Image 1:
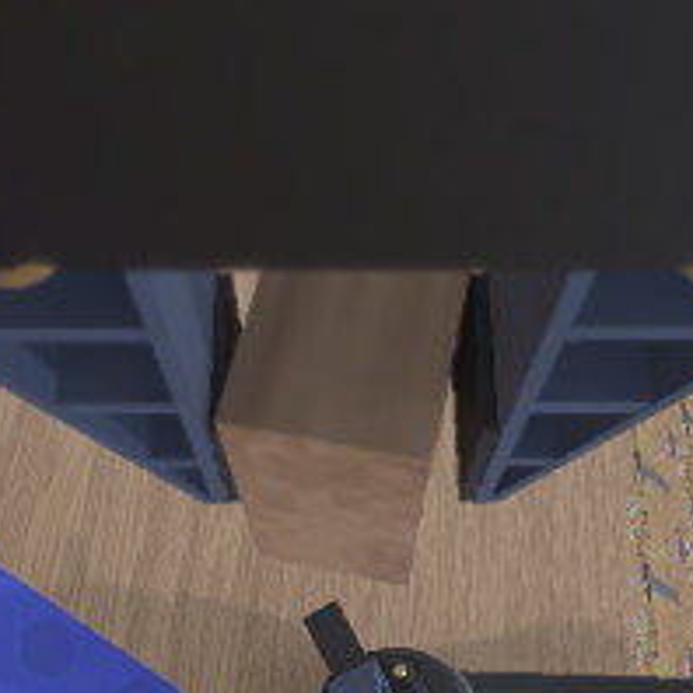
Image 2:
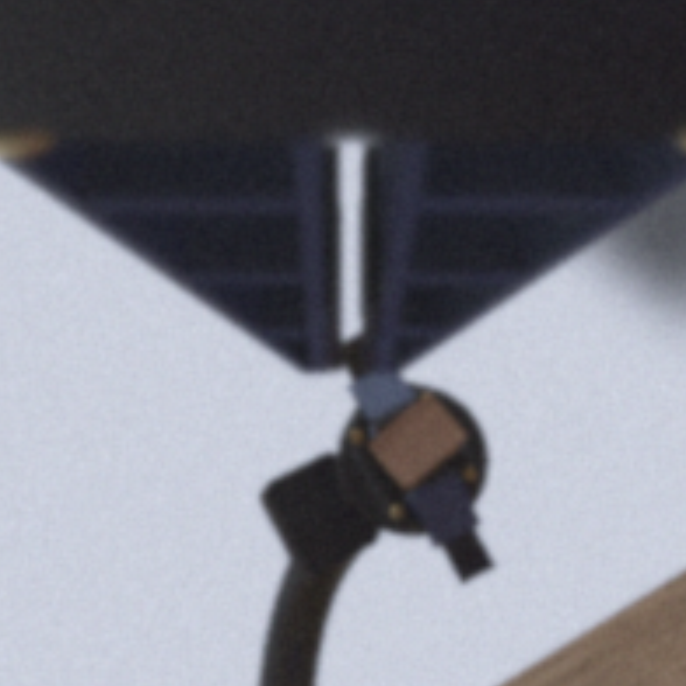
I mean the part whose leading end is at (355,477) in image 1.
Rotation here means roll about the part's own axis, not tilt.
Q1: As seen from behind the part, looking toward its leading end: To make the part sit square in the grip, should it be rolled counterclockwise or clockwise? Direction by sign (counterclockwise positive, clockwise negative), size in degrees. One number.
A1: 12.8
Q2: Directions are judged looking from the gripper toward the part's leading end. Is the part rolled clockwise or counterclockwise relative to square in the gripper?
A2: clockwise
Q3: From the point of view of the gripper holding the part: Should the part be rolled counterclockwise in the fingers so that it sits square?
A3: yes
